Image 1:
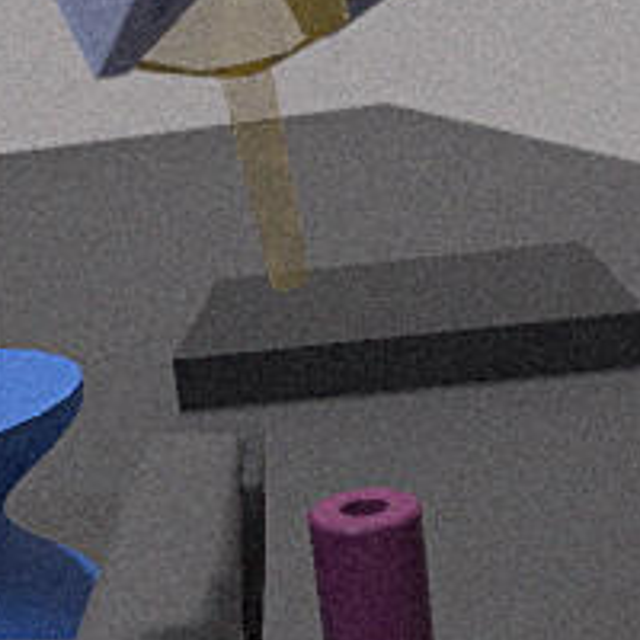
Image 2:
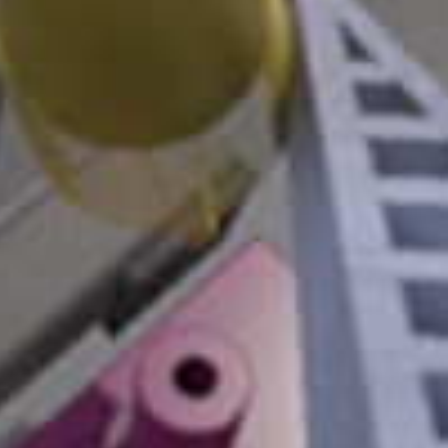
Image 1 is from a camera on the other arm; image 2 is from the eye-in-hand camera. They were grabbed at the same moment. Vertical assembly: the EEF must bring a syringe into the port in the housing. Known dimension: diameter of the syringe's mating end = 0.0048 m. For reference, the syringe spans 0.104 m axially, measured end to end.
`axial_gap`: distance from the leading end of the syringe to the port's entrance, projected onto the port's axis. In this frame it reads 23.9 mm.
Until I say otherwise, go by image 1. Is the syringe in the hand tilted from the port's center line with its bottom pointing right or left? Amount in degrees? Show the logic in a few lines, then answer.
Bottom at (290, 282)
20 mm back along its center line: (248, 85)
If it were straight, that would be at (265, 77)
The difference has a component of 17.0 px left
At about 10.64 px/mm, that's 17.0 / 10.64 = 1.6 mm
Its upper end leans asin(1.6 / 20) = 5° that way, so its bottom points right
Answer: right, 5°
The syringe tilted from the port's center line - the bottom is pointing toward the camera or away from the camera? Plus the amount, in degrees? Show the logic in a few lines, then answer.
If it were straight, the syringe would be seen about 79° from end-on
It's seen about 68° from end-on
Its upper end leans 79 - 68 = 11° toward the camera, so its bottom points away from the camera
Answer: away, 11°
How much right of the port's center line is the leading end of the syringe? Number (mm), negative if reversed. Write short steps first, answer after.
Bottom at (290, 282), port at (364, 507)
Gap along the axis ≈ 23.9 mm
Pushed straight in, it lands at (317, 506)
Its miss has a component of 46.1 px left
Scale that way ≈ 9.62 px/mm
Offset = 46.1 / 9.62 = 4.8 mm
Answer: -4.8
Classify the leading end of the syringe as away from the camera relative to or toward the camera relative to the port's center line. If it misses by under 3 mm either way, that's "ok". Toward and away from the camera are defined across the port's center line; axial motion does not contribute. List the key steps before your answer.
Image 1: bottom at (290, 282), port at (364, 507)
Image 2: bottom at (194, 227), port at (195, 377)
Let g be the gap along the axis, d the offset away from image 1's camera, and s the offset to the right in image 1
s ≈ -4.8 mm
In image 1 it looks 23.0 mm out along the axis: 0.93 g + 0.36 d + 0.01 s = 23.0
In image 2 it looks 12.9 mm out along the axis: 0.38 g + 0.79 d - 0.48 s = 12.9
Solving: g = 24.1 mm, d = 1.8 mm
Answer: ok
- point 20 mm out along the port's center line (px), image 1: (343, 319)
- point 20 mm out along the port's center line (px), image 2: (215, 294)
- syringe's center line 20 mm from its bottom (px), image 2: (167, 131)
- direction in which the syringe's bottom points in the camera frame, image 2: [0.11, 0.59, 0.80]
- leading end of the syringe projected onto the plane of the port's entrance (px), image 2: (173, 334)
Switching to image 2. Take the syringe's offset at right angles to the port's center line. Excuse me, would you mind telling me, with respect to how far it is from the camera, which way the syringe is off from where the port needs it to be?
Too far from the camera
